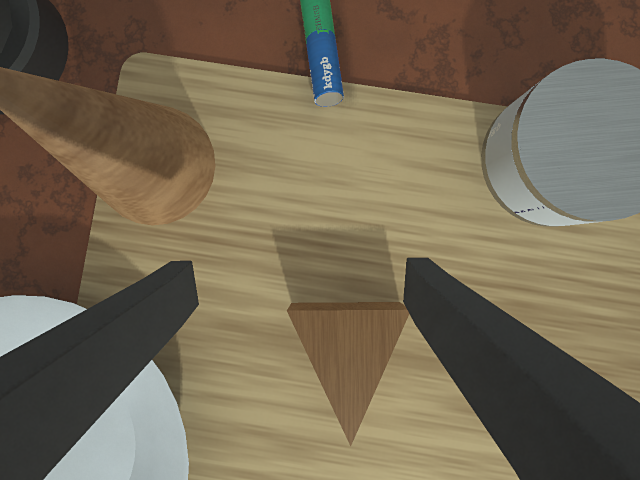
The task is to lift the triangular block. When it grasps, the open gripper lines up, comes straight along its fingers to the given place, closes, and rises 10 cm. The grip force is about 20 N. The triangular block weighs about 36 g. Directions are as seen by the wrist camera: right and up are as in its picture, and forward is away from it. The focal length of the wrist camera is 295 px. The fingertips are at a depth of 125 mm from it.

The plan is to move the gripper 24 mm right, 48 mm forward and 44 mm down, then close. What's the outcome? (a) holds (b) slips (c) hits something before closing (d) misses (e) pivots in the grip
a

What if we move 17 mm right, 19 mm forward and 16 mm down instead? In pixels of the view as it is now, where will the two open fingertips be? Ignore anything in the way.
(246, 310) and (428, 308)

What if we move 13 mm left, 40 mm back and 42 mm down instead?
(93, 447) and (401, 445)

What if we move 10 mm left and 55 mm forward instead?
(217, 270) and (363, 268)

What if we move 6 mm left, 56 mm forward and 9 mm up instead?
(224, 256) and (369, 254)

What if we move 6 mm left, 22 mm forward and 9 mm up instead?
(202, 260) and (381, 257)

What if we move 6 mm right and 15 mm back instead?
(194, 289) and (432, 286)

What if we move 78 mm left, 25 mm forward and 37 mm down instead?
(63, 348) and (237, 346)
